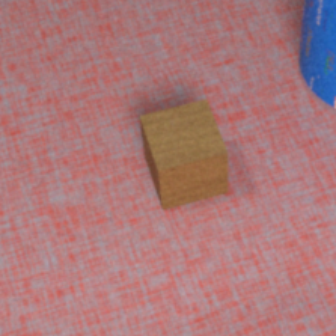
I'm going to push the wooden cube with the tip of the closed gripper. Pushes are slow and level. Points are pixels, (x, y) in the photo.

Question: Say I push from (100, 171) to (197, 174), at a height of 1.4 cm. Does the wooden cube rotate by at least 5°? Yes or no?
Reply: Yes

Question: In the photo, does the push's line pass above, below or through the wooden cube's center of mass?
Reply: Below it

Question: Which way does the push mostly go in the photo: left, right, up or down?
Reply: right
